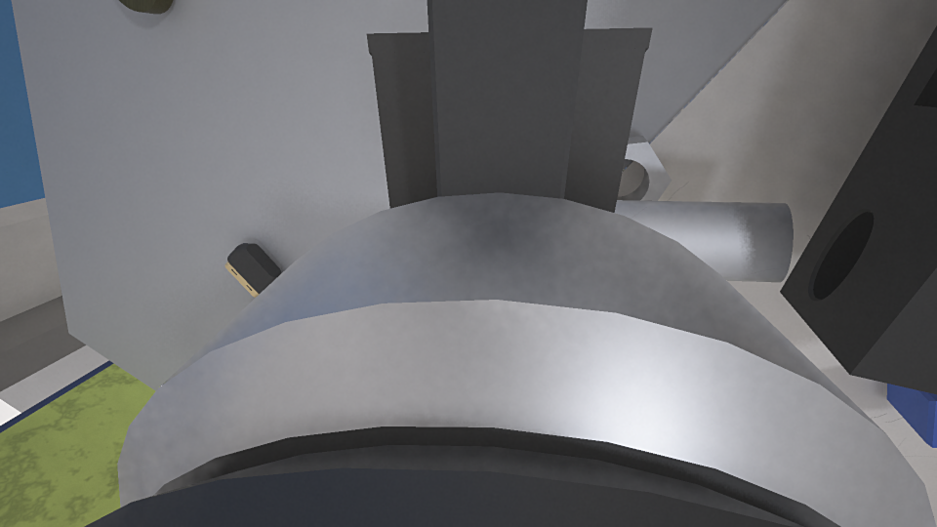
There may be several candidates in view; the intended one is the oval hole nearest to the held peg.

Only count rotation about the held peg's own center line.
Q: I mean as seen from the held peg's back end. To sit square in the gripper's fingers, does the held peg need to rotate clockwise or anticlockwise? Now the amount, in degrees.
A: 26.6° clockwise
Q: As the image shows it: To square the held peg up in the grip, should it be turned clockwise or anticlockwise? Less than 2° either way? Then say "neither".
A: Clockwise
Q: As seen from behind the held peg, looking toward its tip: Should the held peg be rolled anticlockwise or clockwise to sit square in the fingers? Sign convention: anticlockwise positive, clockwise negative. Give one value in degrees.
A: -26.6
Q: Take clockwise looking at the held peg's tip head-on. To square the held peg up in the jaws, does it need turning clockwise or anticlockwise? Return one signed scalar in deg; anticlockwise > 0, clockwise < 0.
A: 26.6
